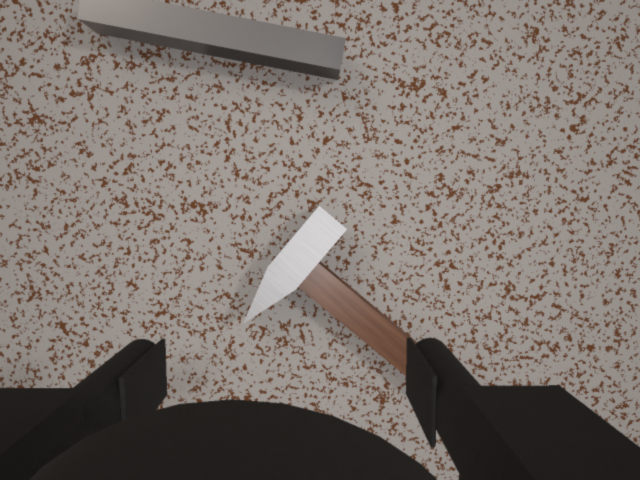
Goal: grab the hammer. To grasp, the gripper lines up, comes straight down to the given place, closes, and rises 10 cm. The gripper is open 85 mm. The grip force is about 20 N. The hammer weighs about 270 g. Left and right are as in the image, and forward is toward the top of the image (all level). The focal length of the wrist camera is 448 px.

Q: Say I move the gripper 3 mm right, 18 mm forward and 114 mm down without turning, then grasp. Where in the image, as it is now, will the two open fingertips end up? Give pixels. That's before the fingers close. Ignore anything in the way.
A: (232, 266) and (372, 266)

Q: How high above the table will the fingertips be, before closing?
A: 19 mm

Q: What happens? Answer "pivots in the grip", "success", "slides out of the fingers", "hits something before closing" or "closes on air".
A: success
